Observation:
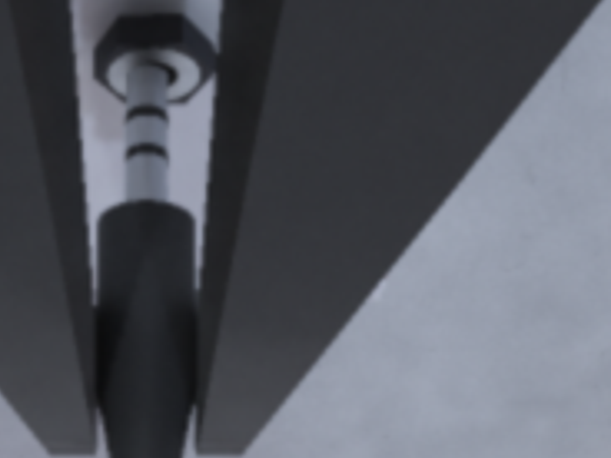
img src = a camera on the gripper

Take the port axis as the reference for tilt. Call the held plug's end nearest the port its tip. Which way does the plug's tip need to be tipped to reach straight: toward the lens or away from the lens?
Toward the lens, by 2°.
